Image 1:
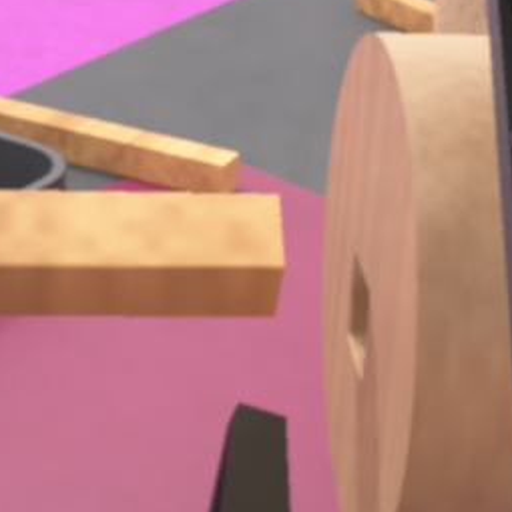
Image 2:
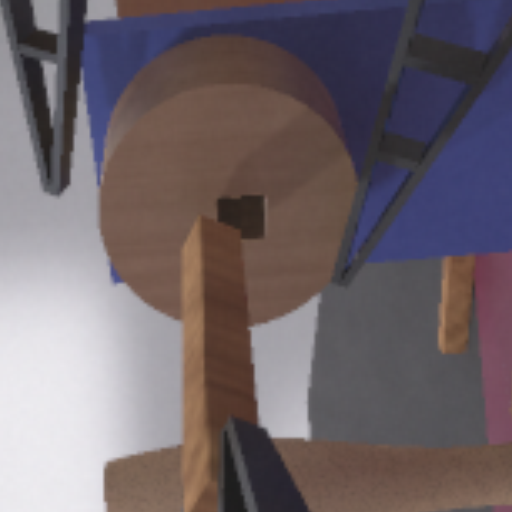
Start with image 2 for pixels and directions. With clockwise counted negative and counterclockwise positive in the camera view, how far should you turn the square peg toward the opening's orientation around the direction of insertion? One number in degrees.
+28.8°
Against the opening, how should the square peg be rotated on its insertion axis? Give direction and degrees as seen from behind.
Anticlockwise 28.8°
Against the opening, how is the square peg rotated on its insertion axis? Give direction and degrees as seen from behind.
Clockwise 28.8°
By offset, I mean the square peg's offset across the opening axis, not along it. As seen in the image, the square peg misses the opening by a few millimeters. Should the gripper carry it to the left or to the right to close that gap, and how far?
To the right, 6.5 mm
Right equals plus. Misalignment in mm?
-6.5 mm
